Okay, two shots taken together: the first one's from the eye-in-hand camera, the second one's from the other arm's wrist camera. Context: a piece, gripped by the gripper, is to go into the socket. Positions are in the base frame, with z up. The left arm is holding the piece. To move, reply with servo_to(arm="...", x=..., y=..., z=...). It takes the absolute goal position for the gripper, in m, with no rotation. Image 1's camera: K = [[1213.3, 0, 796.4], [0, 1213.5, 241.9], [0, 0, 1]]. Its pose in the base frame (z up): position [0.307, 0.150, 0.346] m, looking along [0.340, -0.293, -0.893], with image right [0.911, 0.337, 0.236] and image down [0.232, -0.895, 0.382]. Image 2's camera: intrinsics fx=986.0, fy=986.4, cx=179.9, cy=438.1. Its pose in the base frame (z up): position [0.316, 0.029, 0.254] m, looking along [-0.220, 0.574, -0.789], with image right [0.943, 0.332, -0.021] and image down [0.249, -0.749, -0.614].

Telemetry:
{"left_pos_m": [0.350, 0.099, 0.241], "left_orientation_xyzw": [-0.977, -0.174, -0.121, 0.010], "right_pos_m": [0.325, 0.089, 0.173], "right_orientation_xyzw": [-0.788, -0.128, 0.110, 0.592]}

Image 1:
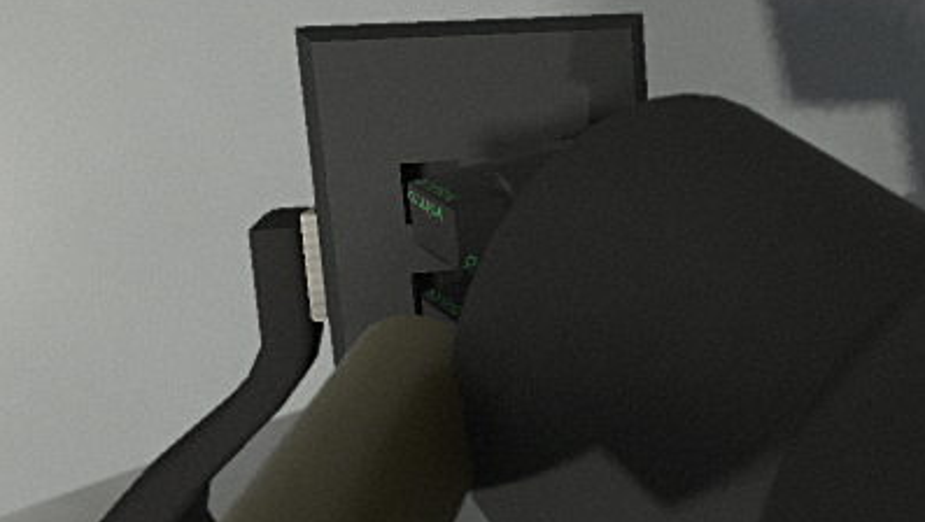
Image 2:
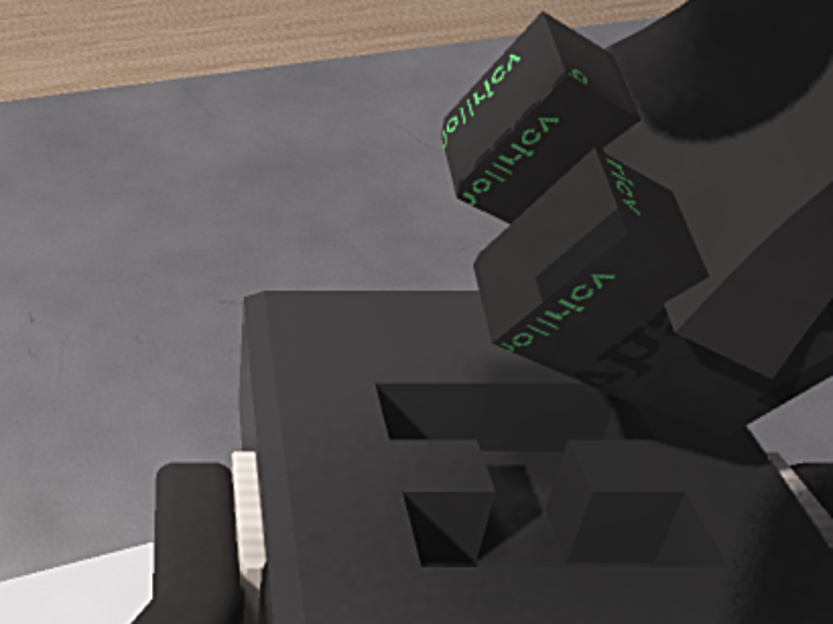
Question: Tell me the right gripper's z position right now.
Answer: 0.173
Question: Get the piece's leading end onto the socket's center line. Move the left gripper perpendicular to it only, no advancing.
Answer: servo_to(arm="left", x=0.351, y=0.096, z=0.242)
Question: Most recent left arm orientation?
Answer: [-0.977, -0.174, -0.121, 0.010]
